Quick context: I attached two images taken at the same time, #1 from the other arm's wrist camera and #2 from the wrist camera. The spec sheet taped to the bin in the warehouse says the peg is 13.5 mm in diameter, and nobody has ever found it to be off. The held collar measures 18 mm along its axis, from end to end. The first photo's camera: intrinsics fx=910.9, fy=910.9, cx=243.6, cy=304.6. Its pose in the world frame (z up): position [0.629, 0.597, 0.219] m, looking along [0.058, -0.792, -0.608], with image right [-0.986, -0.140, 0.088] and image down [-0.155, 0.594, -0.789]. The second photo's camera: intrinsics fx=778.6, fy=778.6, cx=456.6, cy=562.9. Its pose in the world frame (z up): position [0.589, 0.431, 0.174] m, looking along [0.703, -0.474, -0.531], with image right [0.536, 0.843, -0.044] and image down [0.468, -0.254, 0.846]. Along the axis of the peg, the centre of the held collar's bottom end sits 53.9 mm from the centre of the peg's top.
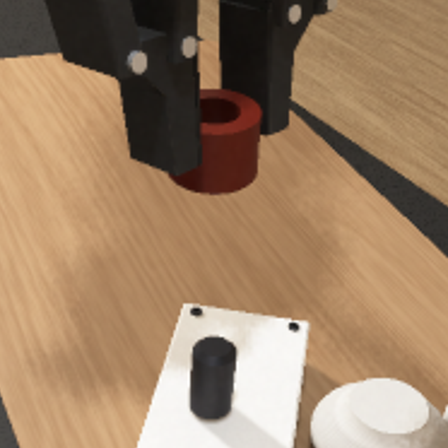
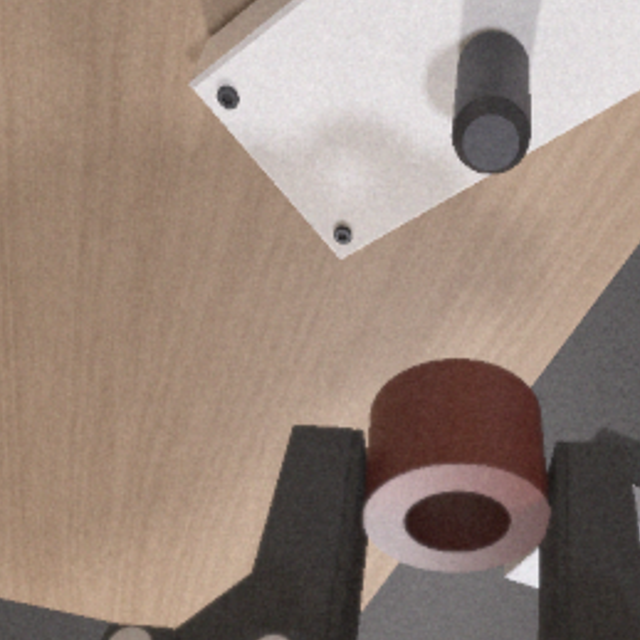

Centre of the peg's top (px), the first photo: [215, 346]
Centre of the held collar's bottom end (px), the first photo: [212, 170]
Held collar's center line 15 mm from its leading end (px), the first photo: [213, 120]
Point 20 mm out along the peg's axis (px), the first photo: [220, 292]
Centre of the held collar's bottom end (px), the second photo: [455, 421]
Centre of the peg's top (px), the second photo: [490, 143]
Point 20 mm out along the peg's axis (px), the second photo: [488, 215]
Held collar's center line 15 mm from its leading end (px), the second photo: [457, 506]
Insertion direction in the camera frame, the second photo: [0.04, -0.85, 0.53]
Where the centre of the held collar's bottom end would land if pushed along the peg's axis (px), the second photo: [469, 194]
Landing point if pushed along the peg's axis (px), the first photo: [200, 326]
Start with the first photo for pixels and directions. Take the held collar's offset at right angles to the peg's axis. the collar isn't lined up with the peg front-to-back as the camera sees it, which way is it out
back, away from the camera
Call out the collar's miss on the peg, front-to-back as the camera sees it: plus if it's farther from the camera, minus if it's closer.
+8.7 mm
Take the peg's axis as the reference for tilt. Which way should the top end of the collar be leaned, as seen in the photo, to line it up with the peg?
Right
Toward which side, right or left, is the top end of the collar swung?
left
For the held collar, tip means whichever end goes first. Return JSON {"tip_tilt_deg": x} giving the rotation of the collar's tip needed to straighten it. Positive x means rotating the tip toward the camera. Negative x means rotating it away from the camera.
{"tip_tilt_deg": 2}
